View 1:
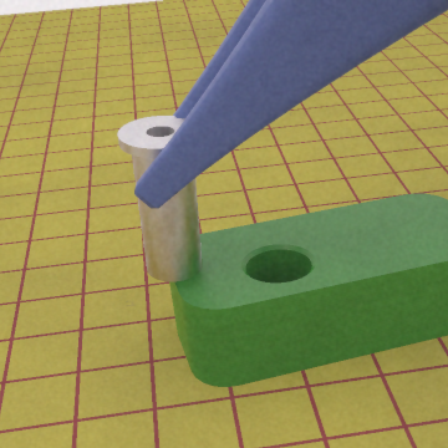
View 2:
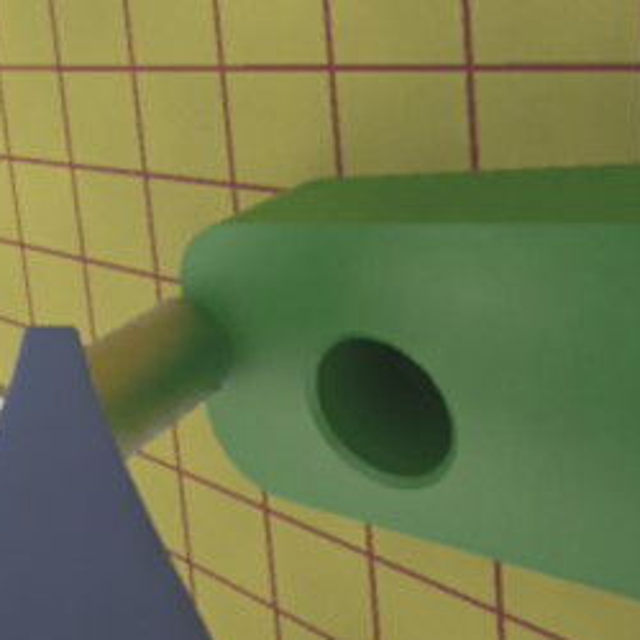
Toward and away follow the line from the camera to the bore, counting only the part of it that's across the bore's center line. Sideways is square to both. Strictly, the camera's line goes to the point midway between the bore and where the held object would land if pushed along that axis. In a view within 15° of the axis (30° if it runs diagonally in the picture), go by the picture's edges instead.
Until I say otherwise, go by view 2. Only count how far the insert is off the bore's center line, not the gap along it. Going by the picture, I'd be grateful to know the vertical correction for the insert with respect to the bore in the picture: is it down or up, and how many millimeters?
Down, 17 mm
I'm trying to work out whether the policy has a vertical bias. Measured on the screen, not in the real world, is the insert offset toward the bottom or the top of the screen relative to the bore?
Top
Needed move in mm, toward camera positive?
17 mm
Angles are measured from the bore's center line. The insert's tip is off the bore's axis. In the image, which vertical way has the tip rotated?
Up
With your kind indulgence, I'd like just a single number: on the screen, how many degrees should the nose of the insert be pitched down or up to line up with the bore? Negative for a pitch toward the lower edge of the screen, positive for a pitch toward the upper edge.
-2°
